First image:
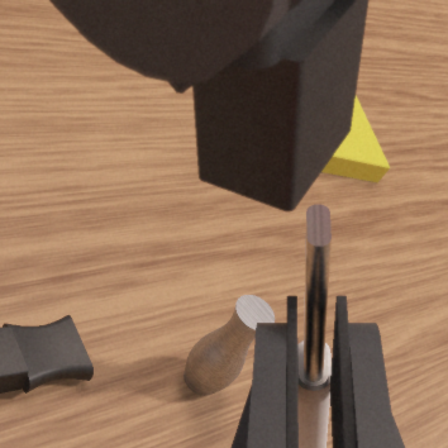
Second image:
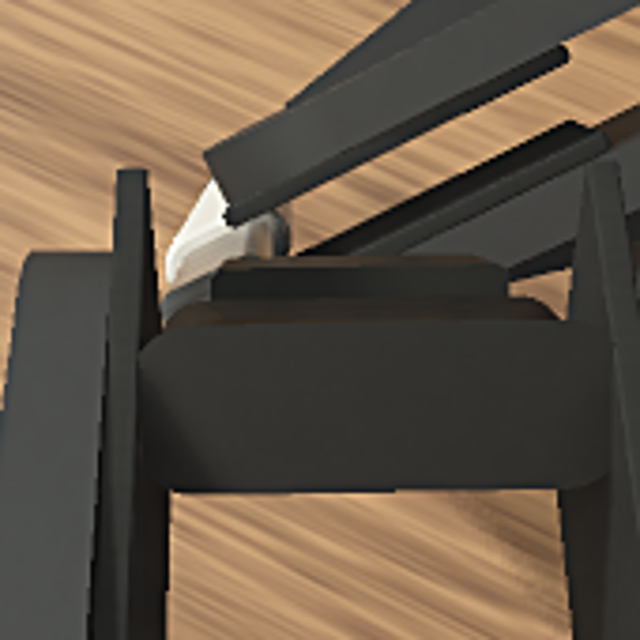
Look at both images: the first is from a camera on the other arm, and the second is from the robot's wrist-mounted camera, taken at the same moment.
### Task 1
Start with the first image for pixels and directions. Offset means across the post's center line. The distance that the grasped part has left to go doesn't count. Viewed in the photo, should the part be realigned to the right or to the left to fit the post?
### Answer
Right

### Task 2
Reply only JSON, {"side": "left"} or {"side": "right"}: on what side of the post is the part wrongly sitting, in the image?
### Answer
{"side": "left"}

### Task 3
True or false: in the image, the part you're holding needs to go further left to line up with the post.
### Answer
False

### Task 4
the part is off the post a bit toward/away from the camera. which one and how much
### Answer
toward, 8.1 mm

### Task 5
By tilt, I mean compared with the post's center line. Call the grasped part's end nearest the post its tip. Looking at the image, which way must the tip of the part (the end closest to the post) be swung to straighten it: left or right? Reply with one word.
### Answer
right

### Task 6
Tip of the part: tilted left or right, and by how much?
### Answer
Left by 3°

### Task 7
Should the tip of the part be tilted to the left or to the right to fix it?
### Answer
The tip should be tilted to the right.

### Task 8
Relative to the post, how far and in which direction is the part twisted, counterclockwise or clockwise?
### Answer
It's twisted 25° clockwise.

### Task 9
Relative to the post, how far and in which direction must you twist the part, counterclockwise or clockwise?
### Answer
Twist it 25° counterclockwise.

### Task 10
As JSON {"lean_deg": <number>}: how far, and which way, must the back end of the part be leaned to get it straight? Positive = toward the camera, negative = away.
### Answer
{"lean_deg": -2}
